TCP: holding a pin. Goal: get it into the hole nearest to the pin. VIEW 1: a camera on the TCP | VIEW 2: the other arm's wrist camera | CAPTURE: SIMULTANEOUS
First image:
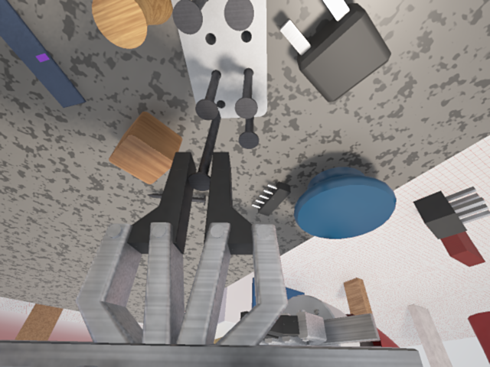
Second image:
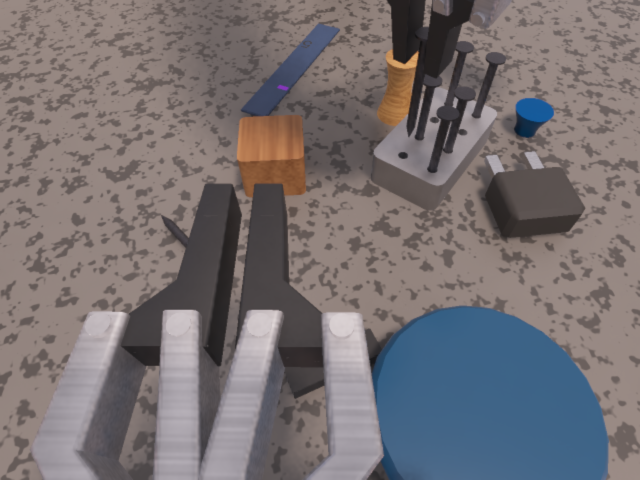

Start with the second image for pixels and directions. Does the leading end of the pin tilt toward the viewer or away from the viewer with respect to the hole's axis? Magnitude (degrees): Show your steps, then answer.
If it were straight, the pin would be seen about 49° from end-on
It's seen about 50° from end-on
Its back end leans 50 - 49 = 1° away from the viewer, so its leading end points toward the viewer
So: 1° toward
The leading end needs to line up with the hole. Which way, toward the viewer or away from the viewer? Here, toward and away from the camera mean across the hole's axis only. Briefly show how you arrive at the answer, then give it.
The second image: leading end at [408, 136], hole at [403, 155]
The first image: leading end at [218, 110], hole at [221, 104]
Let g be the gap along the axis, d the offset away from the second image's camera, and s the offset to the right in the second image
s ≈ 1.1 mm
In the second image it looks 9.7 mm out along the axis: 0.73 g + 0.69 d = 9.7
In the first image it looks 3.7 mm out along the axis: 0.5 g - 0.65 d - 0.57 s = 3.7
Solving: g = 11.3 mm, d = 2.1 mm
So: Toward
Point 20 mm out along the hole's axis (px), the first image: [217, 123]
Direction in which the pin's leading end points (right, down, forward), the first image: [0.06, -0.72, 0.69]
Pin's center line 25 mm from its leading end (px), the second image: [416, 95]
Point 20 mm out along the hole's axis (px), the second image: [408, 126]
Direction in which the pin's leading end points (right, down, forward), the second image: [0.02, 0.59, 0.81]
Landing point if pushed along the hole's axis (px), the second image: [405, 153]
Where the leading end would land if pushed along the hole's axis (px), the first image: [220, 100]
